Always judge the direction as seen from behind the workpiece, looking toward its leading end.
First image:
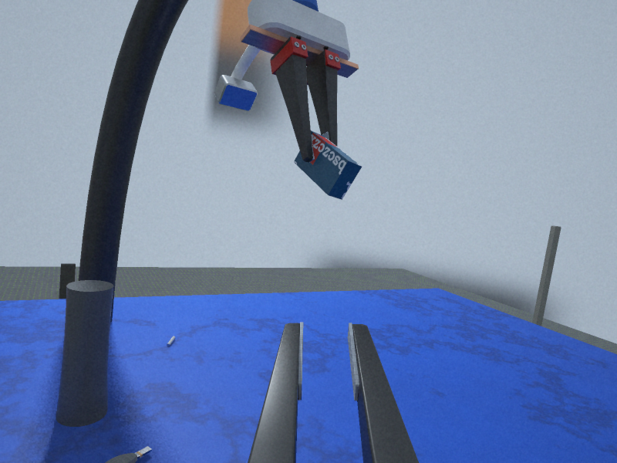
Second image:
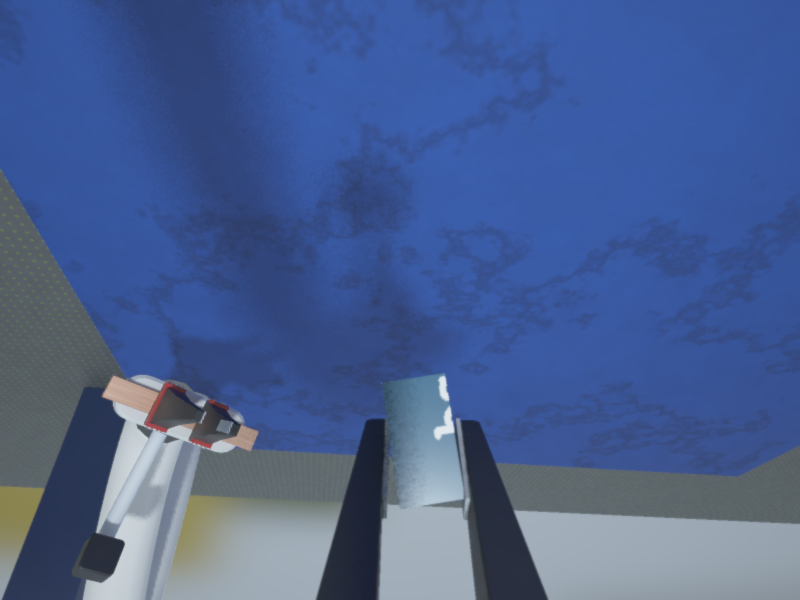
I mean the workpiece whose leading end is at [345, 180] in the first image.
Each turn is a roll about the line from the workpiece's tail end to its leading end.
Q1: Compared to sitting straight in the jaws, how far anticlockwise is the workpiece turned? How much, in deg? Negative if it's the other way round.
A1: 9.3
